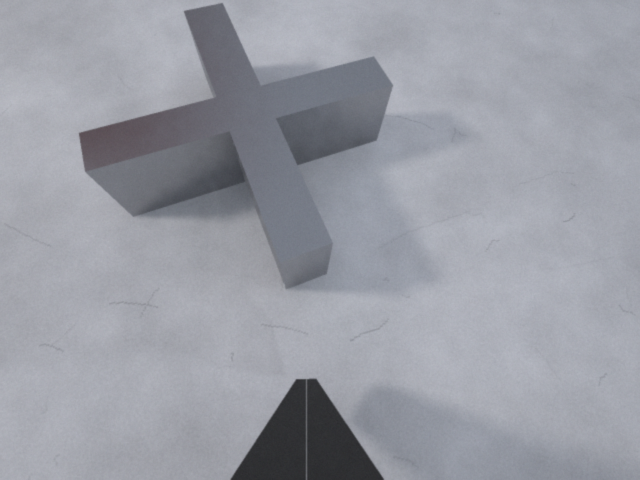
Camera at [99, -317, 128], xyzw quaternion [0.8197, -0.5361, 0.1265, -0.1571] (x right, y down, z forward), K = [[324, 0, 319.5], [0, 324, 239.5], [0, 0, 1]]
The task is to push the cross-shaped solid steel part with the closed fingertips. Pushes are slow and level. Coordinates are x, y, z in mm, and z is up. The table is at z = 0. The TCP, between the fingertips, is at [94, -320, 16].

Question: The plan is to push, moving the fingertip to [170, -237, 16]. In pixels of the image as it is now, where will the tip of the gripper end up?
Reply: [202, 134]

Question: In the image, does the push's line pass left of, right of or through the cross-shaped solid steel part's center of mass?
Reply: Left of it

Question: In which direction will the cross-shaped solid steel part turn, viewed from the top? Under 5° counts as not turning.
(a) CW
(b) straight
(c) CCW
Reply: a
